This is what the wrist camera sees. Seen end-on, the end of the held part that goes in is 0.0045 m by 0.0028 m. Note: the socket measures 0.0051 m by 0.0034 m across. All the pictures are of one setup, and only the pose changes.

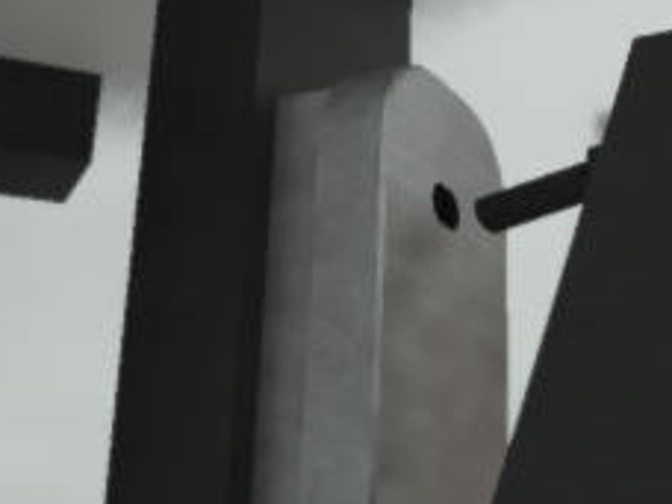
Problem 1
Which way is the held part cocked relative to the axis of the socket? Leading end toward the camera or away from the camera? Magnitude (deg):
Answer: Toward, 3°
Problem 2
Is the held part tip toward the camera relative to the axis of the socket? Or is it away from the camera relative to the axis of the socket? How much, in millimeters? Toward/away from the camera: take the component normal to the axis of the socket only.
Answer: Away, 1.0 mm
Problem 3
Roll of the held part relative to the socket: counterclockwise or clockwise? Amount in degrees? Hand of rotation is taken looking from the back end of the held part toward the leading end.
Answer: Counterclockwise, 4°
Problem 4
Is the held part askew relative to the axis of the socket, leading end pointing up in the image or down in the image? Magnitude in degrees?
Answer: Down, 9°
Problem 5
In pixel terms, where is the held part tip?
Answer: [484, 217]
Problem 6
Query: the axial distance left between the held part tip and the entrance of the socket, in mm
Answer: 3.0 mm

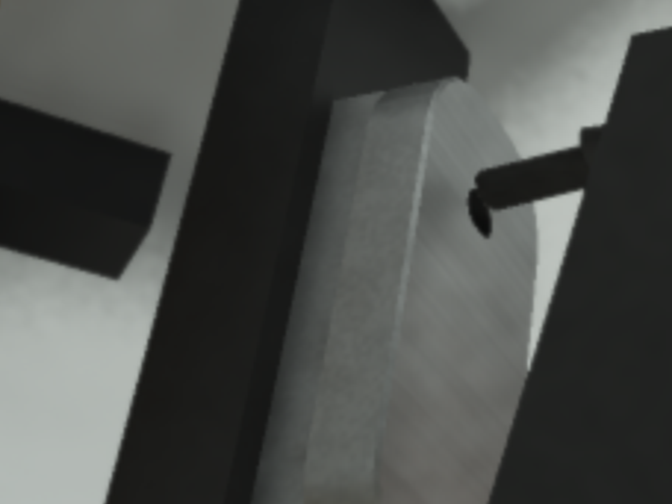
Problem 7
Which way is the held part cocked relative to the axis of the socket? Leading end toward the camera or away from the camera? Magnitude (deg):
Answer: Away, 5°
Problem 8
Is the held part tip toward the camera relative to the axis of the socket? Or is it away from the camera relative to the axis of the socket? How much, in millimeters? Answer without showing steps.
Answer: Toward, 2.6 mm
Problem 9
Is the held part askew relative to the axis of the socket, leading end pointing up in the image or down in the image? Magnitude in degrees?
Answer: Down, 4°
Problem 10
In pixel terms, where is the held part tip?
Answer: [487, 191]
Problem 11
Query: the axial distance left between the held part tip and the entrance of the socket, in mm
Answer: 2.1 mm

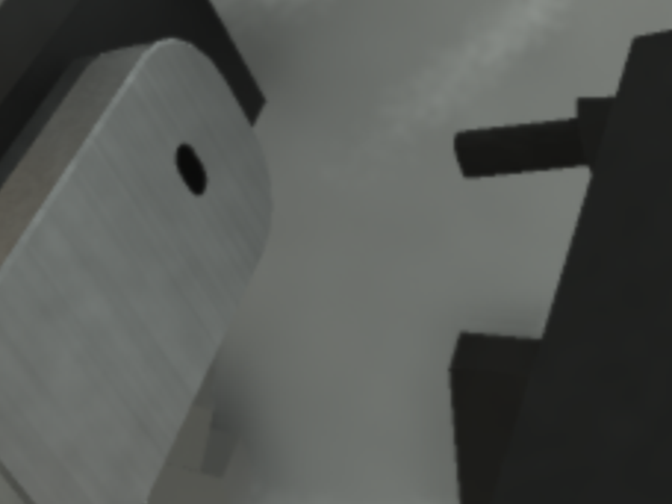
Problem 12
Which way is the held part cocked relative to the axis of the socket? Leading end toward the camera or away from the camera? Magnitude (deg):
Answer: Toward, 4°
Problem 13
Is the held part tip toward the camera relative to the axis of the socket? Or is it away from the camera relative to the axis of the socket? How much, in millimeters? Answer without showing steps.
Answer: Toward, 4.0 mm
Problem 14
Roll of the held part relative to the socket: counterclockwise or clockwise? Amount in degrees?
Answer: Clockwise, 1°
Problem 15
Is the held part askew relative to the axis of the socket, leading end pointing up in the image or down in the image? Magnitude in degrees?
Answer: Up, 4°
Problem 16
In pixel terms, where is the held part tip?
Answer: [461, 155]
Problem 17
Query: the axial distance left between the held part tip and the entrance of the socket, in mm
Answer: 28.5 mm

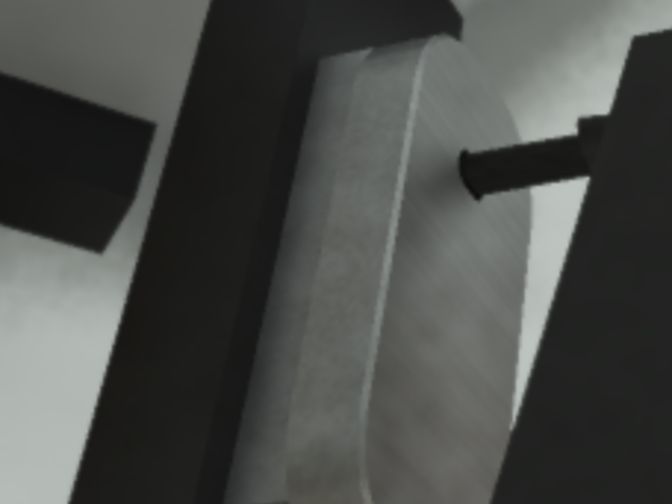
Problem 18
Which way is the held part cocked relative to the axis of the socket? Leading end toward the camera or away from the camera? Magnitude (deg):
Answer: 0°
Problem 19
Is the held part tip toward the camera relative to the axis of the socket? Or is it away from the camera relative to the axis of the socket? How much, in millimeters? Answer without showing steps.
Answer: 0.0 mm
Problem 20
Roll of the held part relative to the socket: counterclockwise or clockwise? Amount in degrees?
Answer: 0°
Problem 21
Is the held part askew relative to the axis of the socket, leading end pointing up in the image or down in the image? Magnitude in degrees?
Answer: 0°
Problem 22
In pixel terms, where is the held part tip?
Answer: [473, 175]
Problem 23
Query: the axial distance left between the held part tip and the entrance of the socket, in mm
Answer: 0.1 mm

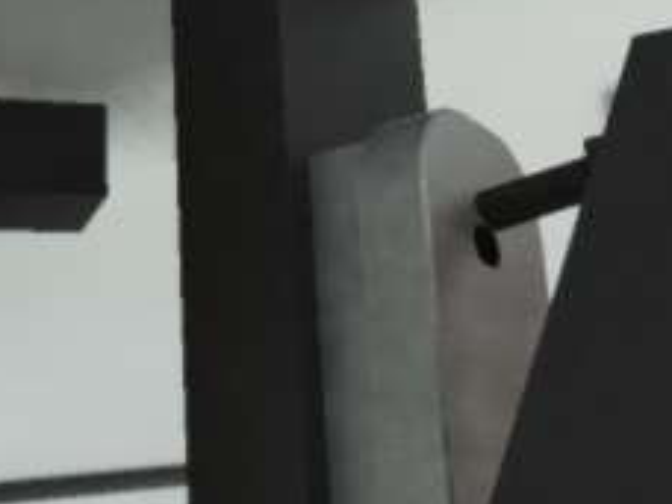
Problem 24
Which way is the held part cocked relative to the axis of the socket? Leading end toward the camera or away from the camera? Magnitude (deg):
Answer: 0°
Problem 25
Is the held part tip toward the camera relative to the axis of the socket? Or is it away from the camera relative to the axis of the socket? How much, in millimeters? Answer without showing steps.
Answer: Away, 0.8 mm
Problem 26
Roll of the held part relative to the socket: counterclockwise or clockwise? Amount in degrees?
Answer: Clockwise, 20°
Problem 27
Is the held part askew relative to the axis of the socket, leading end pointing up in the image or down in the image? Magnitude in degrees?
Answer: Down, 5°
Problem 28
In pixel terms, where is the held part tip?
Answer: [486, 212]
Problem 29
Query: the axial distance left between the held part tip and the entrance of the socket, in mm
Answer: 0.3 mm

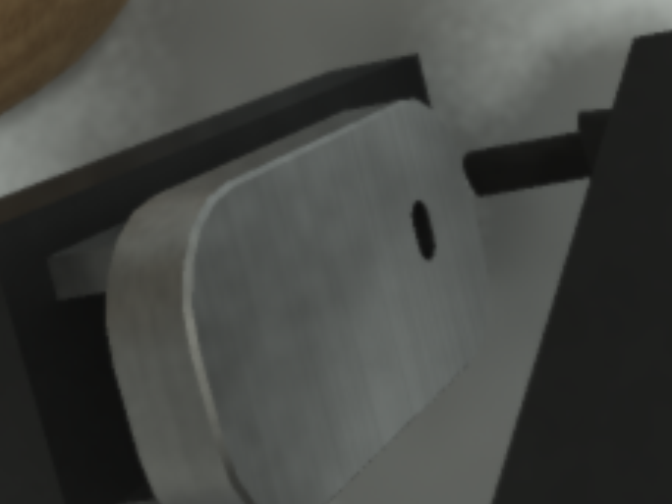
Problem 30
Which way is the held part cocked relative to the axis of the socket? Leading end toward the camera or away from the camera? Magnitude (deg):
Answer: 0°
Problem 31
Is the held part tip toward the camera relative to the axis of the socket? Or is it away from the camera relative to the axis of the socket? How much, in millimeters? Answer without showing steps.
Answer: Away, 1.7 mm
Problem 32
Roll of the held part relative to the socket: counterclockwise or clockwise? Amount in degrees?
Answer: Counterclockwise, 29°
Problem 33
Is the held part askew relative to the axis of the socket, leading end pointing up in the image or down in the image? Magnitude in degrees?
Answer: 0°
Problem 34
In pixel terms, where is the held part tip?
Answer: [472, 174]
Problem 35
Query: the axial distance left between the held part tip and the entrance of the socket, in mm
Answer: 4.7 mm

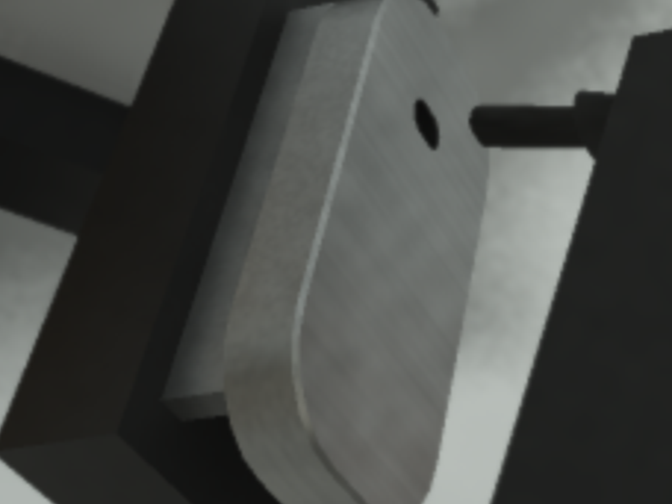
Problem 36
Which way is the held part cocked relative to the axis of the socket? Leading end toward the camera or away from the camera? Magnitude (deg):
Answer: Away, 10°
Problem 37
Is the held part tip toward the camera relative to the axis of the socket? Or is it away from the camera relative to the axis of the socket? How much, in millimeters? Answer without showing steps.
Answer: Toward, 1.1 mm
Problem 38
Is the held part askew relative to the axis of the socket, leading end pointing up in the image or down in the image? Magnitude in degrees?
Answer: Up, 9°
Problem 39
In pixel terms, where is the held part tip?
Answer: [480, 126]
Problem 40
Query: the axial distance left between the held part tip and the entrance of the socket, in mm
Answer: 5.6 mm

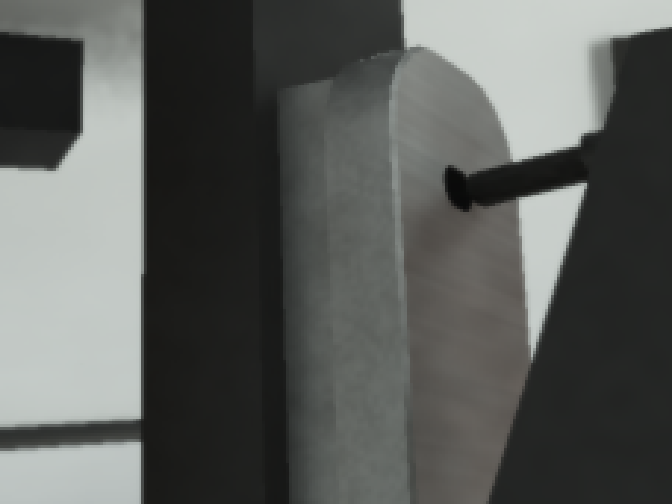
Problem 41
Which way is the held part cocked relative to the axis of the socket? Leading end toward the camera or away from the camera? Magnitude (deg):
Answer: 0°
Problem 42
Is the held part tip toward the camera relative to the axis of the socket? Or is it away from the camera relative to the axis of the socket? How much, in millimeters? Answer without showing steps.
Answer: Away, 3.5 mm
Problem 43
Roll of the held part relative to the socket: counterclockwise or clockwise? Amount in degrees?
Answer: Counterclockwise, 3°
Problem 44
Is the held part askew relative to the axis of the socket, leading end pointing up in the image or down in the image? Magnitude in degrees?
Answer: Down, 3°
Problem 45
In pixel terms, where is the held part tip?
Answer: [477, 190]
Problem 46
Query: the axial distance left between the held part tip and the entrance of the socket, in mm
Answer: 0.2 mm
